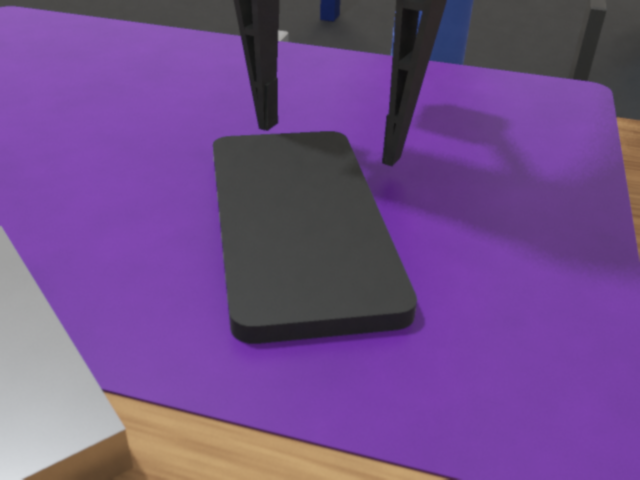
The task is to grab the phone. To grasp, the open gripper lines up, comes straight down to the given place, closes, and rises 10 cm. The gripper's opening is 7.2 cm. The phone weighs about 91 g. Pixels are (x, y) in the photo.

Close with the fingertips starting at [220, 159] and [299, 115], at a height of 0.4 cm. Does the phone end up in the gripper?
No.
